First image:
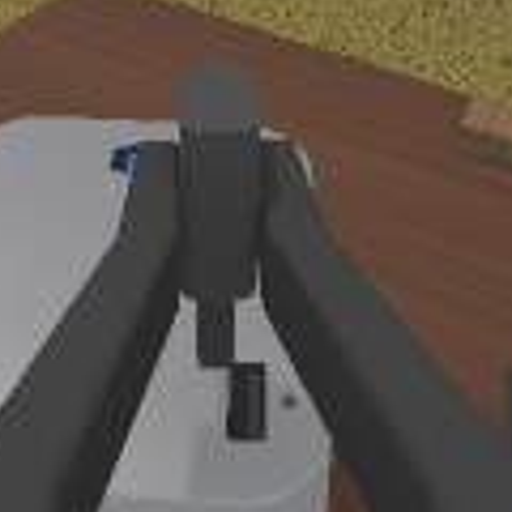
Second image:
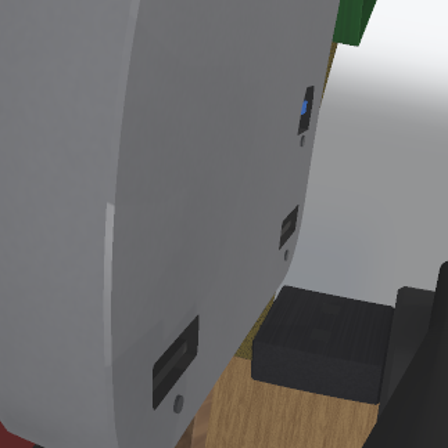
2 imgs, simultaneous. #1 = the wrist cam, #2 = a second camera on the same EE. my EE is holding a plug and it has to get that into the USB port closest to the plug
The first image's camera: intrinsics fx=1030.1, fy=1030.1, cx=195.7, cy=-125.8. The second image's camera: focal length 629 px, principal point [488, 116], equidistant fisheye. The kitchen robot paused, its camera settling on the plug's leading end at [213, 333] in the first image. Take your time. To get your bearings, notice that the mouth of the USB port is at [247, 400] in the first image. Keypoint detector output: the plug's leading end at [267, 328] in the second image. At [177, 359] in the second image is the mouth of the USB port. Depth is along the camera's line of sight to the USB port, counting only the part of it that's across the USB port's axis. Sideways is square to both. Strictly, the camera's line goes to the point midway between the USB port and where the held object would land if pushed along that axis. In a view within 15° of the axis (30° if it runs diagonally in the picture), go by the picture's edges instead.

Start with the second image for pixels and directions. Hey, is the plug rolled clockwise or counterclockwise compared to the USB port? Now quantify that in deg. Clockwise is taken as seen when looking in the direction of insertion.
counterclockwise, 5 deg
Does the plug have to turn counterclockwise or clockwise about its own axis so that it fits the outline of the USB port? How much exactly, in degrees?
clockwise, 5 deg
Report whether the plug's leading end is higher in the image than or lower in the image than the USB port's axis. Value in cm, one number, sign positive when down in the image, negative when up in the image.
-0.5
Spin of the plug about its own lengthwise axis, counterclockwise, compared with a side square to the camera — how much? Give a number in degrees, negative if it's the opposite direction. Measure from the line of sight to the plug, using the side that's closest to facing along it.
+32
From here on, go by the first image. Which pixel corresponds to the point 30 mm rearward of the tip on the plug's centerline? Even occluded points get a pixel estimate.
[217, 140]
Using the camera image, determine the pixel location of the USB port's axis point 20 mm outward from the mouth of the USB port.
[252, 278]
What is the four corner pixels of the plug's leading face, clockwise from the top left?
[195, 300], [227, 300], [233, 369], [197, 370]
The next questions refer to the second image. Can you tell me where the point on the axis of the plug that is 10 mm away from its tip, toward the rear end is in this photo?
[367, 349]
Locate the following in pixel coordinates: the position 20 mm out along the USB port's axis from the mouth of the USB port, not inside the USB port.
[373, 405]
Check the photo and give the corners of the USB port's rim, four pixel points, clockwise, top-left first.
[199, 312], [197, 354], [153, 413], [152, 366]
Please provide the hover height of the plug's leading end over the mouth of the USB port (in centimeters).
0.9 cm
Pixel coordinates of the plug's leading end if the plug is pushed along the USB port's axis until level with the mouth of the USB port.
[187, 308]
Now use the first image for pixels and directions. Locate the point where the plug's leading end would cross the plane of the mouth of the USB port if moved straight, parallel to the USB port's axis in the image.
[212, 383]
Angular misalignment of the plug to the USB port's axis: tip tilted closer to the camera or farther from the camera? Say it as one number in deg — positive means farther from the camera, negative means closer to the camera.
0
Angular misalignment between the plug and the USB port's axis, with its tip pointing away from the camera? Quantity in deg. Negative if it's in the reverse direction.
0
